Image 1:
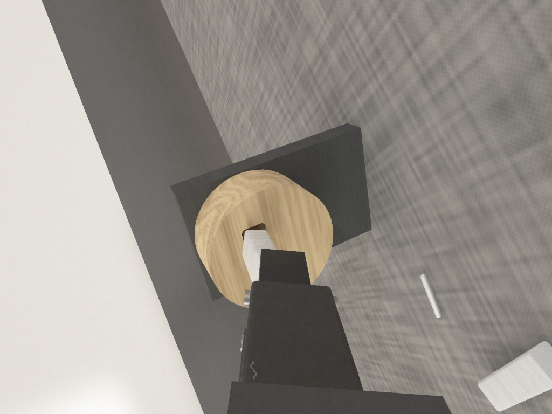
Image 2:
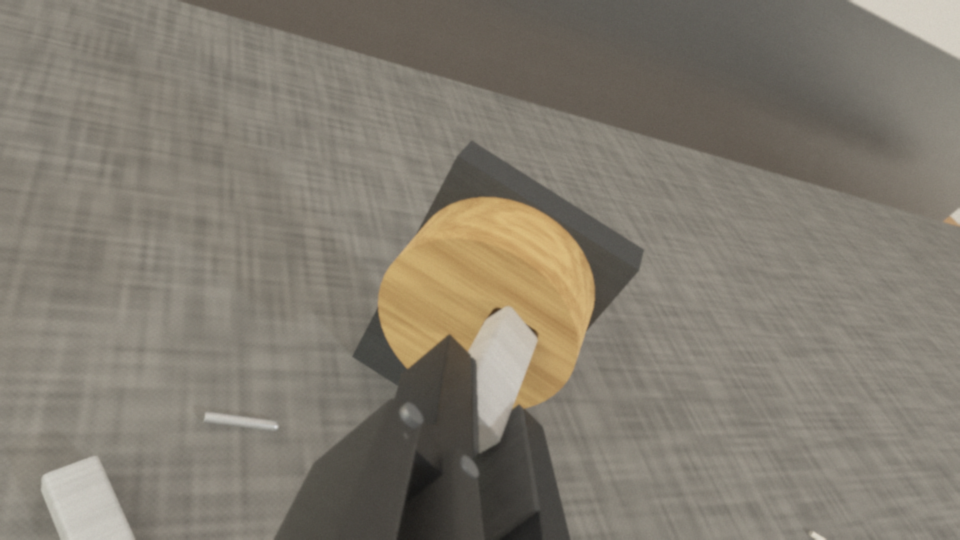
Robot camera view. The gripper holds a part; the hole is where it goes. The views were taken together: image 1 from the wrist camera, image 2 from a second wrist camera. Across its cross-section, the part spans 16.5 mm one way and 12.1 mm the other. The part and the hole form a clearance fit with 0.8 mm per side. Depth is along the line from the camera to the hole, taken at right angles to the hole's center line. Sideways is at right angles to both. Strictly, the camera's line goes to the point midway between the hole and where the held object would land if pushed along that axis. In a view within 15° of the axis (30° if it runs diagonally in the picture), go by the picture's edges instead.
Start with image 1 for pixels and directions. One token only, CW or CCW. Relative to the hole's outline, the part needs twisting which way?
CCW

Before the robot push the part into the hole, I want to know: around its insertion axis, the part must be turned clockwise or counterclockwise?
Counterclockwise

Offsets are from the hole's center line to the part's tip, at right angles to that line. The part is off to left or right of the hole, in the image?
Left

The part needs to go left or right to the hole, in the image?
Right

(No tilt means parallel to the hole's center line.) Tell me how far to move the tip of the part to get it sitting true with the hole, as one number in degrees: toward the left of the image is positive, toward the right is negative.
9°
